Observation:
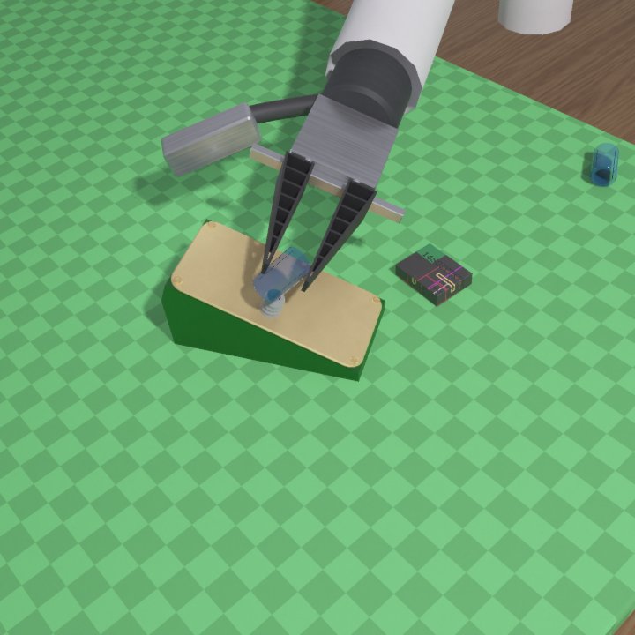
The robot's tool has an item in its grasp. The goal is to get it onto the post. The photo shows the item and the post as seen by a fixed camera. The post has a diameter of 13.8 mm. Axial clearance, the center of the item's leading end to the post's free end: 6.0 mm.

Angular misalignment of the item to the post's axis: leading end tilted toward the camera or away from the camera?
toward
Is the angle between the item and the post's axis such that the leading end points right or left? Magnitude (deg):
left, 25.2°
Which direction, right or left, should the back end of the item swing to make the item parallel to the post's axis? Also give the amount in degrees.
left, 25.2°
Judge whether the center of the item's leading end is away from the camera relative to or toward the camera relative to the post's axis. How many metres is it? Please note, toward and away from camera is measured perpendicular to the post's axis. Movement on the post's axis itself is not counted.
toward, 0.004 m
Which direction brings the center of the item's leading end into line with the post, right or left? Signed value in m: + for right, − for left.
0.008
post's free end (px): (275, 295)
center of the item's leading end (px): (264, 290)
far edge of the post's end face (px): (278, 289)
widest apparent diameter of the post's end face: 17 px
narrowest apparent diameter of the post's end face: 13 px
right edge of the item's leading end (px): (275, 300)
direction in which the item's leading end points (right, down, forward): [-0.71, 0.57, 0.42]
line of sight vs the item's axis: 63.7°
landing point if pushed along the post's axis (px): (261, 295)
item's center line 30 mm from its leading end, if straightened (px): (275, 259)
